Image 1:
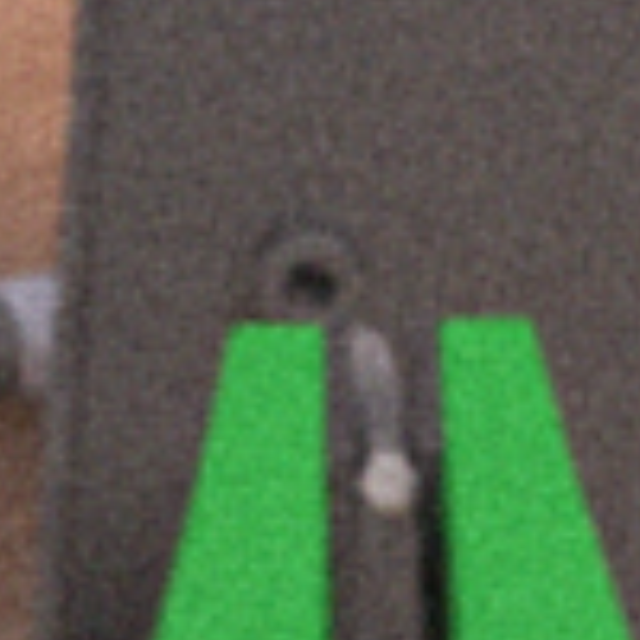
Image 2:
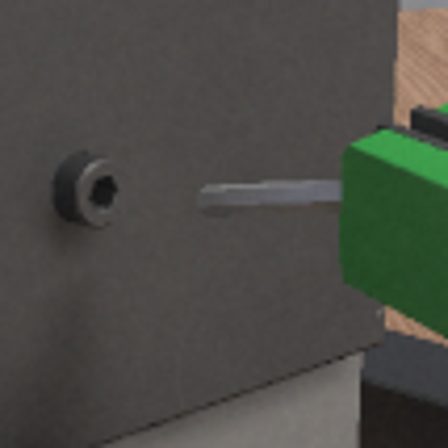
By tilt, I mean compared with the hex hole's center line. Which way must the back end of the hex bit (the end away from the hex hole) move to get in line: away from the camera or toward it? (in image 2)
Away from the camera
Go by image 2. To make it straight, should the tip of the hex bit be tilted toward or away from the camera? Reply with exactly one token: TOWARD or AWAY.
TOWARD
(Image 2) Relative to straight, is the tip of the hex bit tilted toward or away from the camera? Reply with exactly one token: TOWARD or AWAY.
AWAY
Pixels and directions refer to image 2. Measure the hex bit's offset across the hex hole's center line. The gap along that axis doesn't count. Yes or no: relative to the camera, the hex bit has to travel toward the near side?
Yes
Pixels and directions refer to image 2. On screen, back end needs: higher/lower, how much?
Lower, 13°
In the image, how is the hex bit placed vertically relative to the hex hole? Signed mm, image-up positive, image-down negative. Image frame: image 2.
+2 mm
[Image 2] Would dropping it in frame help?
Yes
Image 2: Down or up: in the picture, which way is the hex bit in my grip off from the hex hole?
up
